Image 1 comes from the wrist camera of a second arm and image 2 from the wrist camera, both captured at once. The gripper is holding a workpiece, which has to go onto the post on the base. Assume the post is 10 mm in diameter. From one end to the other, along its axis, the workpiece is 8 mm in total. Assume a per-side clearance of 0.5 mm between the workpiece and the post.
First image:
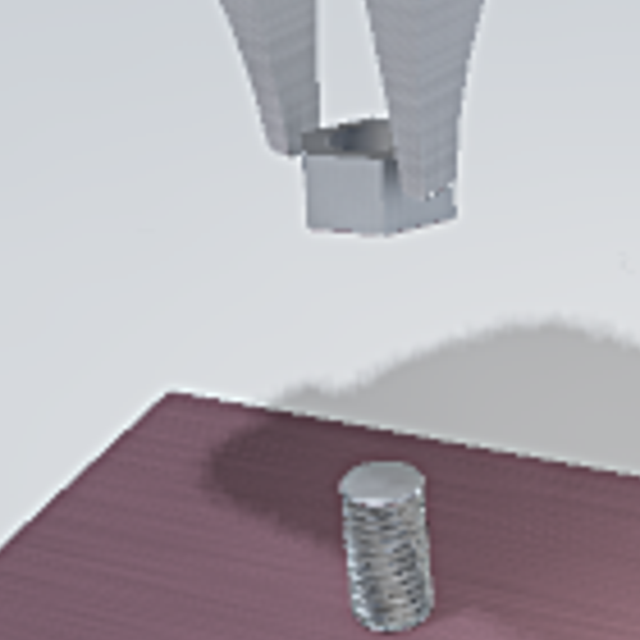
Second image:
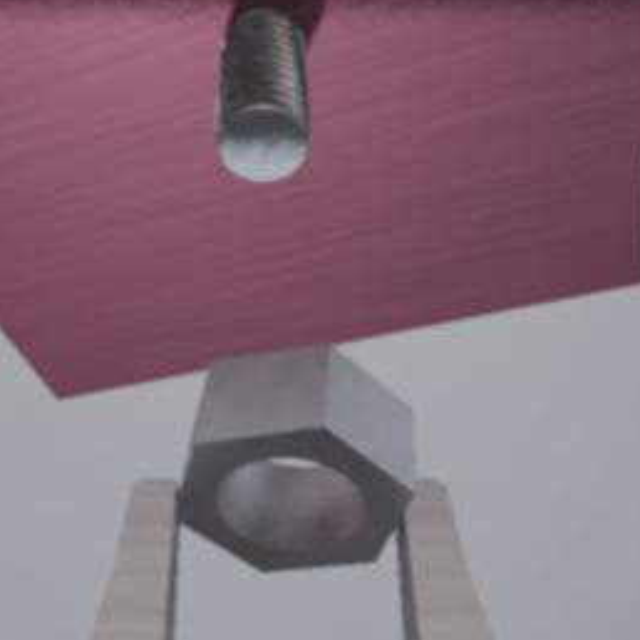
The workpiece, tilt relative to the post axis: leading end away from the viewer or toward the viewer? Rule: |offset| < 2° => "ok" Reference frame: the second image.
away
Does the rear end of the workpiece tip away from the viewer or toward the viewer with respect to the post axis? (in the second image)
toward
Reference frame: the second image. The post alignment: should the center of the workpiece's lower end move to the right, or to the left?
left
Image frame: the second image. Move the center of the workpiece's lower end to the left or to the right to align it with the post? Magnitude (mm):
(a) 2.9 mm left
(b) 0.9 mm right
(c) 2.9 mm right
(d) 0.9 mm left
a
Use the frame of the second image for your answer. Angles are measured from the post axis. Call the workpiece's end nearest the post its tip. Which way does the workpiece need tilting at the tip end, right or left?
Left
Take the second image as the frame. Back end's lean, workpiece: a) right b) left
b
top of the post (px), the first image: (381, 480)
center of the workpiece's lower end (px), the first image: (379, 213)
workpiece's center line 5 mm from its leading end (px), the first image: (377, 169)
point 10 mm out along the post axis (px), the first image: (375, 406)
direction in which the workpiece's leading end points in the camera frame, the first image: [0.02, 0.93, 0.36]
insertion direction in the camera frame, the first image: [0.01, 0.87, 0.49]
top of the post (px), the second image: (262, 146)
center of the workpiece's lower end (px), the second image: (298, 421)
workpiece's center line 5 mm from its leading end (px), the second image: (293, 470)
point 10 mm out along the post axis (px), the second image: (262, 210)
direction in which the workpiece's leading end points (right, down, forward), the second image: [0.09, -0.71, 0.69]
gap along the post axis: 35.2 mm
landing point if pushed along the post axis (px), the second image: (291, 146)
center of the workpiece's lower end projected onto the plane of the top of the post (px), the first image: (399, 489)
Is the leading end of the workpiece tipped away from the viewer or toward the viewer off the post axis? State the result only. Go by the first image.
toward
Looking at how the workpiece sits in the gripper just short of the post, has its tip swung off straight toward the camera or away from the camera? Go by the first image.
Its tip has swung 8.3° toward the camera.
